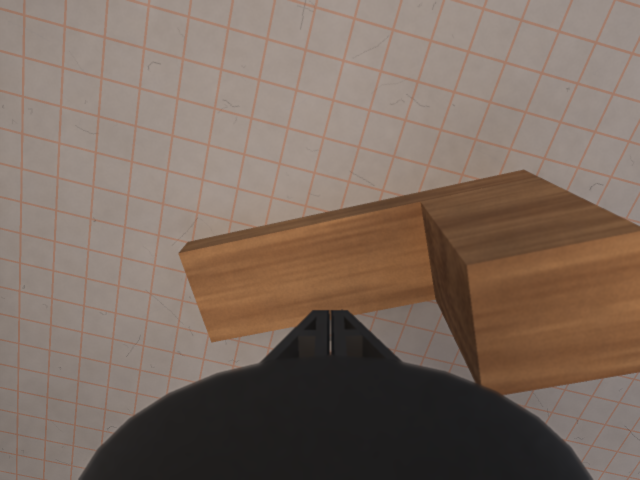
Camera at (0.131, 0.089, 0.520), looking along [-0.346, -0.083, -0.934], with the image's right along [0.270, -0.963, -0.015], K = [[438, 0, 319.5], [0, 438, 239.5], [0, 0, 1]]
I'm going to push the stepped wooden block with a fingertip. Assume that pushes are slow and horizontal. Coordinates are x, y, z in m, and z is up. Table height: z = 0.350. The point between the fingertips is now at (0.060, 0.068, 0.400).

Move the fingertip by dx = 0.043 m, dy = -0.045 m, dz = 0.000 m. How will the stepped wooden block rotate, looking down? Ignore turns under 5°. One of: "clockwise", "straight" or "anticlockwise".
clockwise

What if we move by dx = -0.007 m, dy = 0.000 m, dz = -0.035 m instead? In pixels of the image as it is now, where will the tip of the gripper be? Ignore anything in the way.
(324, 290)

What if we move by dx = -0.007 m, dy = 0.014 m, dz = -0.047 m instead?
(292, 270)

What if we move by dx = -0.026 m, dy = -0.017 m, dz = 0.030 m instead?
(365, 475)

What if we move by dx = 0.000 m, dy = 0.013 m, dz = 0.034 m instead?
(279, 385)
